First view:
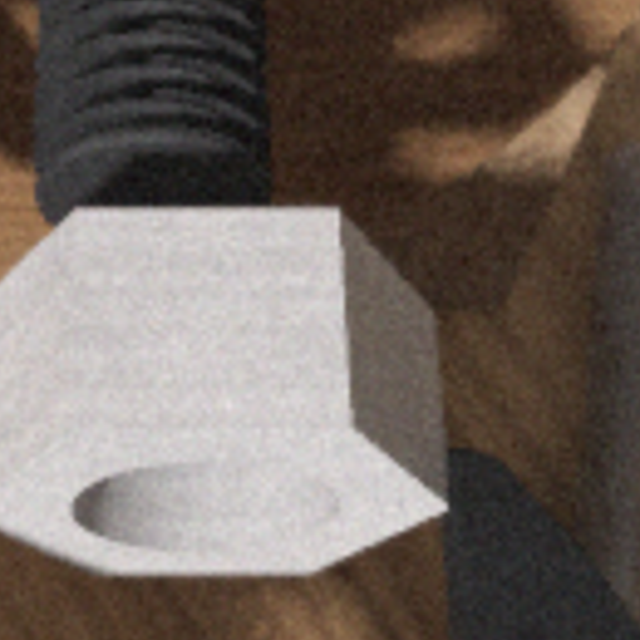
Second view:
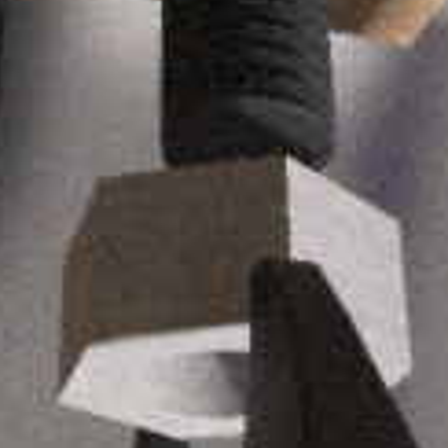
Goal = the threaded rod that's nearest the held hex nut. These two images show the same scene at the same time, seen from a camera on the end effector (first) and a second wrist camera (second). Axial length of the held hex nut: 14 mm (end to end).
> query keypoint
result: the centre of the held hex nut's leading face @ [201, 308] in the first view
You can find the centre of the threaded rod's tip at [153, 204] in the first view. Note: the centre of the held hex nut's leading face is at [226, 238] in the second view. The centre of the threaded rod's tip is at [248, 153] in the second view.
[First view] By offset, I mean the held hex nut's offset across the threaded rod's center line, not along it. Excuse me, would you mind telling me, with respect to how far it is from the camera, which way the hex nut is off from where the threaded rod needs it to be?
Too far from the camera

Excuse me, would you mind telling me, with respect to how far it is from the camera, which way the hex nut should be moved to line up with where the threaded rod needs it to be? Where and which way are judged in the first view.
Nearer the camera

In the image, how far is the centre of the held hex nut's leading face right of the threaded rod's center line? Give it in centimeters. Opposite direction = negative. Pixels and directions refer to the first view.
+0.3

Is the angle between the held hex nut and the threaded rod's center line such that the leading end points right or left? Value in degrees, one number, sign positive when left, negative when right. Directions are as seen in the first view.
0.0
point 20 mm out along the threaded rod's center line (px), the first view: [154, 494]
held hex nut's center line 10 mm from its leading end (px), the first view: [204, 454]
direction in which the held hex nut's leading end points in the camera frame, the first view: [-0.02, -0.91, 0.40]
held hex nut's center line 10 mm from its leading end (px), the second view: [228, 345]
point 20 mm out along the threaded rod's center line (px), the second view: [255, 369]
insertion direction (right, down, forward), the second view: [-0.01, -0.91, 0.41]
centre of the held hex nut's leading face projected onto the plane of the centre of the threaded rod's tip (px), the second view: [224, 168]
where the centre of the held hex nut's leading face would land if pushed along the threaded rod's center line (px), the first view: [199, 213]

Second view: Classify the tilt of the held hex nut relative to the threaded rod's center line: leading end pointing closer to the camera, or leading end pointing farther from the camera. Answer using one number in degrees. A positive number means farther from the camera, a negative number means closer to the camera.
+0.1
